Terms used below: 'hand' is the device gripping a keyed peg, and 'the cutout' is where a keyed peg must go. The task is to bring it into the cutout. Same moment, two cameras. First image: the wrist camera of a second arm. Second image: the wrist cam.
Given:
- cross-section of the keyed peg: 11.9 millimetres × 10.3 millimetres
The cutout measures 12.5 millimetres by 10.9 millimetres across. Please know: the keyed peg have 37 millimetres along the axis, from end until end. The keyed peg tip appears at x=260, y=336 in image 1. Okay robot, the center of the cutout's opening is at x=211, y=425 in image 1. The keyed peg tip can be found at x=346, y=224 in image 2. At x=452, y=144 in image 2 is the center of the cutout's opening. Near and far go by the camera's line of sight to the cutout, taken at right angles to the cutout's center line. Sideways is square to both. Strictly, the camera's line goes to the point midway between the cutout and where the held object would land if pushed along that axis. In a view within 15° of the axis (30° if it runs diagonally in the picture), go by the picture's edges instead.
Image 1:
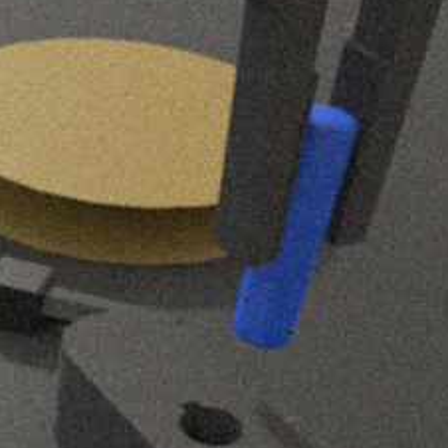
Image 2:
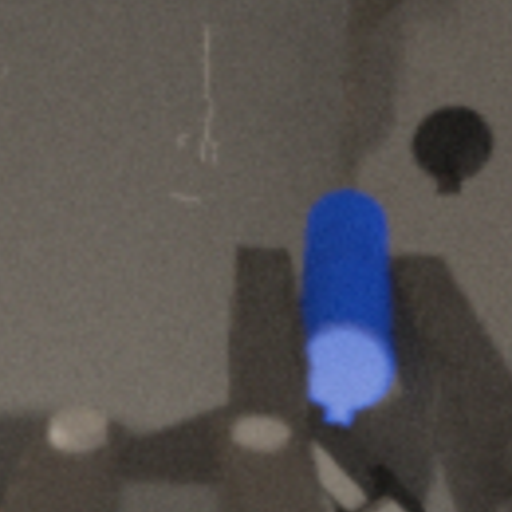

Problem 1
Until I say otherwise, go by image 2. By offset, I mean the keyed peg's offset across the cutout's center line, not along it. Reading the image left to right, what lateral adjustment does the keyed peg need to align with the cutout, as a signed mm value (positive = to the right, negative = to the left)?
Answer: +16.9 mm
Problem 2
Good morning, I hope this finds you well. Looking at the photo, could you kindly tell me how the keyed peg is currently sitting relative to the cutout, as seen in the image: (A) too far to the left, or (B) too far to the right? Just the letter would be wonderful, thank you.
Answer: A
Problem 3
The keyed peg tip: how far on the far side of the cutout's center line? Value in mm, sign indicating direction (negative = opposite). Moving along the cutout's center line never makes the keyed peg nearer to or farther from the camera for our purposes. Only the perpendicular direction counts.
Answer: +0.7
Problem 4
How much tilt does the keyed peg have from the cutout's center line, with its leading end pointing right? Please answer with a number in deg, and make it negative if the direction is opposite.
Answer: +7
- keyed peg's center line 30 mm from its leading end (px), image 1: x=312, y=160
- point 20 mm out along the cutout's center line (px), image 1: x=232, y=321
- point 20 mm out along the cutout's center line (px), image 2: x=485, y=196
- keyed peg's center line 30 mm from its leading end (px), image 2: x=344, y=335
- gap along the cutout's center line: 8.5 mm
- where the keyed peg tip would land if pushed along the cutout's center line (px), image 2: x=339, y=201
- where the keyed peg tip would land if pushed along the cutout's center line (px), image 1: x=251, y=377
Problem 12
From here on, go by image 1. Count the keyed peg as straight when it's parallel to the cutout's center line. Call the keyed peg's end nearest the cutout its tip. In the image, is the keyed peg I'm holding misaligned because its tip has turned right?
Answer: No
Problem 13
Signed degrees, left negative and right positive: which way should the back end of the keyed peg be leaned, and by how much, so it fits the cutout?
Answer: -3°
